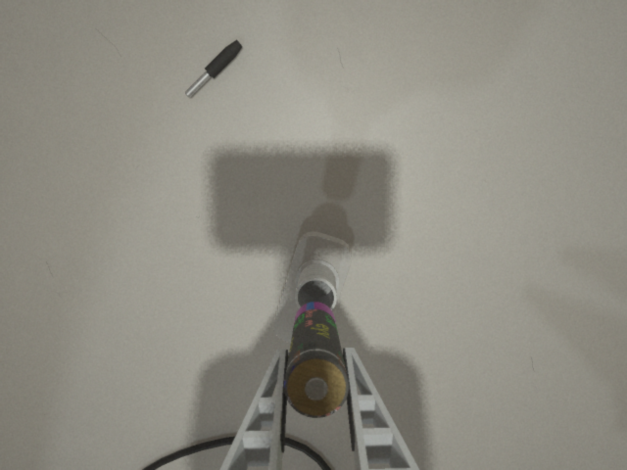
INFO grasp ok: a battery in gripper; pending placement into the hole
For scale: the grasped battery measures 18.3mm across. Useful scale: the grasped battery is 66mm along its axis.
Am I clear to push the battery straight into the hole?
No. Tilt the battery's back end 7° to the far side, pivoting on its tip. Move the battery 2 mm to the near side. Then push it straight in.
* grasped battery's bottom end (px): (314, 321)
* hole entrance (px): (315, 297)
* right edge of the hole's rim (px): (334, 299)
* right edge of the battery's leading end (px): (335, 323)
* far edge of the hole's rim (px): (314, 314)
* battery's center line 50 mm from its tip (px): (315, 366)
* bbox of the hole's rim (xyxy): [297, 280, 334, 315]
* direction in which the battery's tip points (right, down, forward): [0.00, -0.07, 1.00]
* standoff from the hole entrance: 27 mm
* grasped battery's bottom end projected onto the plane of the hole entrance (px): (316, 300)
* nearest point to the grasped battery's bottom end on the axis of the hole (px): (314, 318)
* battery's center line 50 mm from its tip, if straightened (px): (309, 383)
